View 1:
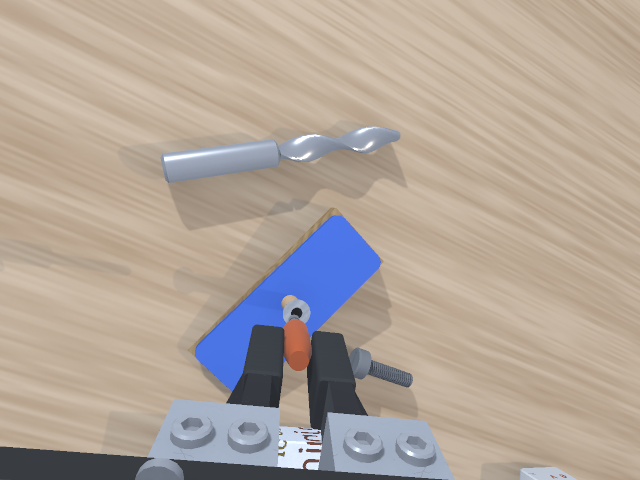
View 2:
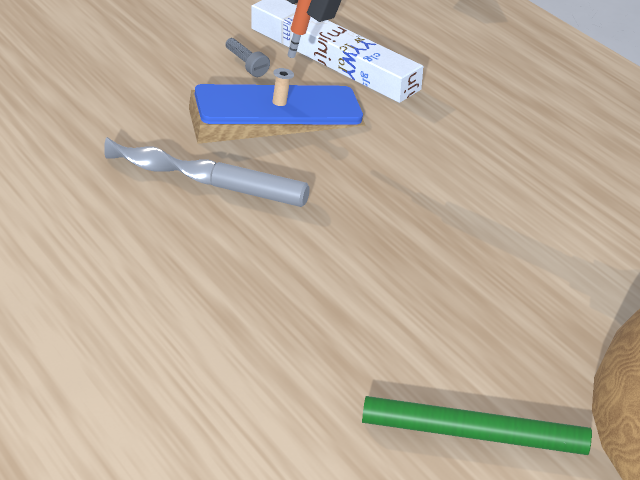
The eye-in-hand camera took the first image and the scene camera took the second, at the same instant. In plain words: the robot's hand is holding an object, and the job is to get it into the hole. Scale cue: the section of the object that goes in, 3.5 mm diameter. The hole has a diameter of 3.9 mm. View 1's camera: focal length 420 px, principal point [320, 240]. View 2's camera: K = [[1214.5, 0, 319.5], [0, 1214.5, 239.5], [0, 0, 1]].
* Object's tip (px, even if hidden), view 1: [293, 319]
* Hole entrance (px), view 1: [296, 313]
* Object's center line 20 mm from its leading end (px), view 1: [295, 337]
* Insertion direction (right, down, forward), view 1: [-0.22, -0.07, 0.97]
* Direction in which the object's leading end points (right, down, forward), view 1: [-0.09, -0.04, 0.99]
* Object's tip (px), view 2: [291, 56]
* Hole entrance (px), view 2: [283, 73]
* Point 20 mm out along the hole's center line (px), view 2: [289, 33]
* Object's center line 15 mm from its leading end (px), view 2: [298, 28]
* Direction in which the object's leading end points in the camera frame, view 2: [-0.24, 0.71, 0.66]
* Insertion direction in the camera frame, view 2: [-0.15, 0.78, 0.61]
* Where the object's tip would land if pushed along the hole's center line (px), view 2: [288, 76]
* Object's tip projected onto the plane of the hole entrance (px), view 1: [289, 312]
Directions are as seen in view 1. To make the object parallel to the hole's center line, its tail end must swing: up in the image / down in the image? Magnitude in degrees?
1.5° down
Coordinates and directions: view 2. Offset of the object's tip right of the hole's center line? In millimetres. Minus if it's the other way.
2.1
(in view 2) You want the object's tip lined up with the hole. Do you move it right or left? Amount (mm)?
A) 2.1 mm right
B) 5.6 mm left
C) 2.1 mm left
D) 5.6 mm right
C
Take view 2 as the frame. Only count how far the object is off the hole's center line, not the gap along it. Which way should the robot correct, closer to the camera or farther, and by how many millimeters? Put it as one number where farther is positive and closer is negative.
+1.6 mm
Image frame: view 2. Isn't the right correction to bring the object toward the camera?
No
